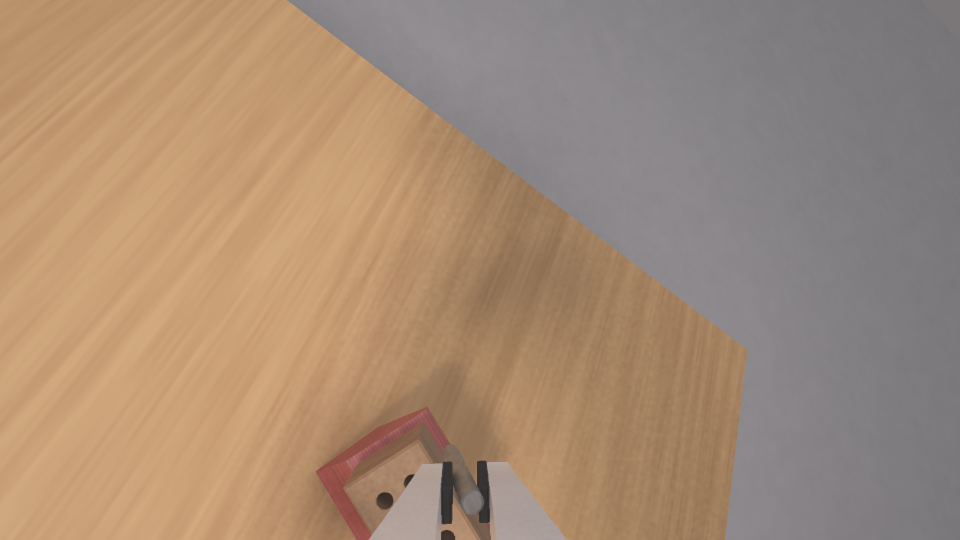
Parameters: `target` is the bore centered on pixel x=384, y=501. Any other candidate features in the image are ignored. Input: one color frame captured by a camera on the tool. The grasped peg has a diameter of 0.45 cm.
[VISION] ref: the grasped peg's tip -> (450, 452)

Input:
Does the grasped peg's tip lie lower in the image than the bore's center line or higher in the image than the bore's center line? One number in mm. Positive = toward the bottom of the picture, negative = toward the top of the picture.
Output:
-16.5

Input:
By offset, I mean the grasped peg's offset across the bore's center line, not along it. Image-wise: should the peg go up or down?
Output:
Down

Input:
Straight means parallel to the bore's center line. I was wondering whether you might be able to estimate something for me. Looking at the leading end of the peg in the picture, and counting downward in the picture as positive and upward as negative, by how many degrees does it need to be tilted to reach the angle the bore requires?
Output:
-2°

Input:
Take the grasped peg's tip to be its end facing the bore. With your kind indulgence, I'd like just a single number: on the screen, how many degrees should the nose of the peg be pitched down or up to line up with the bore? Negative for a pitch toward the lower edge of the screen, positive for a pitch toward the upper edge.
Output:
+2°

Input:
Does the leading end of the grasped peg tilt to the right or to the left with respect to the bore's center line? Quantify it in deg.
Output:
left, 5°

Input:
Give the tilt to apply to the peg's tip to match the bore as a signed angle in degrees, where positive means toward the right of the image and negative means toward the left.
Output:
+5°
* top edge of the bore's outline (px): (384, 492)
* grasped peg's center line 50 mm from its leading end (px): (470, 499)
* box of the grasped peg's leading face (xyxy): [444, 446, 457, 459]
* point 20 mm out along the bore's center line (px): (376, 523)
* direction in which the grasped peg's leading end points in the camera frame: [-0.13, 0.10, 0.99]
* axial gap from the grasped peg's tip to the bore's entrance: 13.9 mm
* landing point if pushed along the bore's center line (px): (450, 442)
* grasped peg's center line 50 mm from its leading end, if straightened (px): (449, 508)
